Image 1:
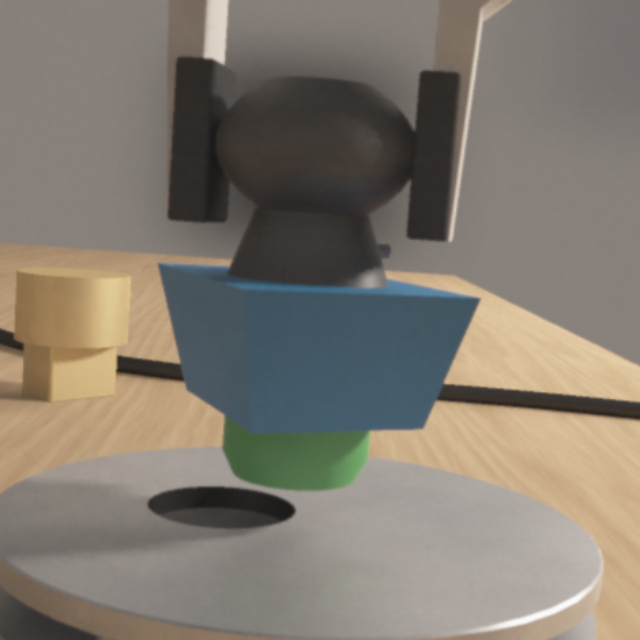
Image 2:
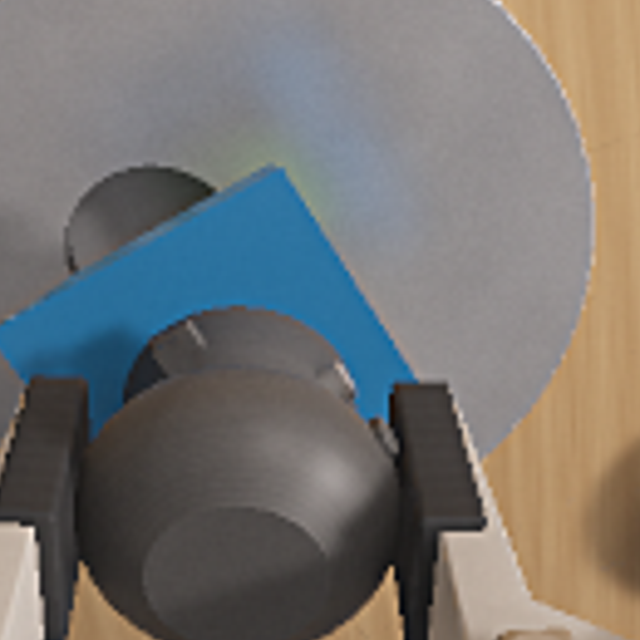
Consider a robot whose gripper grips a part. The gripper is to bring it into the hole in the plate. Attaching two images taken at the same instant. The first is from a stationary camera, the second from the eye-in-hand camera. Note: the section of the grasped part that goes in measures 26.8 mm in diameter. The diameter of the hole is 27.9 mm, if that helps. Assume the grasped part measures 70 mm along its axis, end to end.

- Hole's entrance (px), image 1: (222, 506)
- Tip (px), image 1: (293, 474)
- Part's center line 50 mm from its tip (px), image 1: (313, 200)
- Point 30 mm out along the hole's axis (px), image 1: (232, 348)
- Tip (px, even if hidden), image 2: (240, 287)
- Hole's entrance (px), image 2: (154, 249)
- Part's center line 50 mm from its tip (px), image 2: (238, 472)
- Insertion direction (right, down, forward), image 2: [0.00, -0.29, 0.96]
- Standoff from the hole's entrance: 0.82 cm
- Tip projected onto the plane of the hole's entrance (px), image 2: (240, 265)
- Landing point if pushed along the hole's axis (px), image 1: (290, 517)
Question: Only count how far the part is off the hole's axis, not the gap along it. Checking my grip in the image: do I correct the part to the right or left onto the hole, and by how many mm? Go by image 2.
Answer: Left, 13.7 mm
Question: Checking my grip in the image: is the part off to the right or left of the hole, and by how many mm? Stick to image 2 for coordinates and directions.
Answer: Right, 13.7 mm
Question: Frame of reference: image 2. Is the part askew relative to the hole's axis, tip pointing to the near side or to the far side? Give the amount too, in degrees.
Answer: 0.0 degrees
